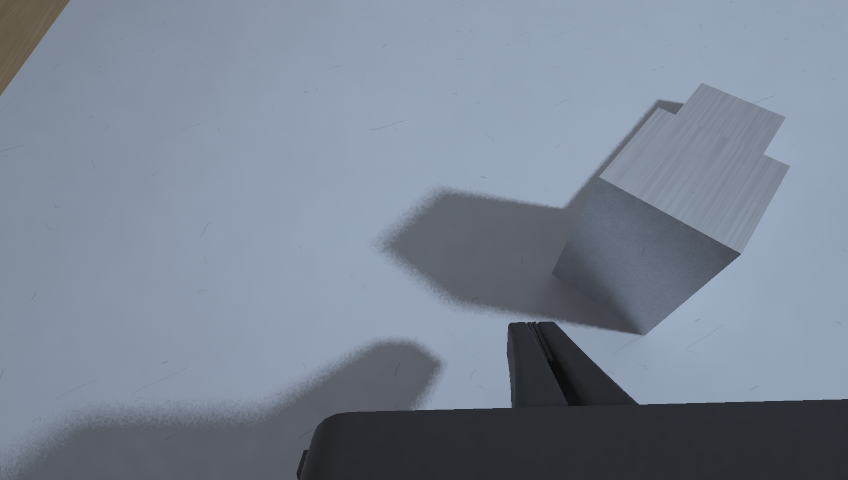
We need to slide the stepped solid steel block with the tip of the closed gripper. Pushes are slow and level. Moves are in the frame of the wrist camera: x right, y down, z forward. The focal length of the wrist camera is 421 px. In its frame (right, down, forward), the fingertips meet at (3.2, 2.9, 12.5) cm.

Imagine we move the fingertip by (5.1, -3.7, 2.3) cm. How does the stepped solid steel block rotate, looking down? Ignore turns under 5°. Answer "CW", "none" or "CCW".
none

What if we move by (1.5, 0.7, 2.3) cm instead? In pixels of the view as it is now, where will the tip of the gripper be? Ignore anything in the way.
(556, 342)
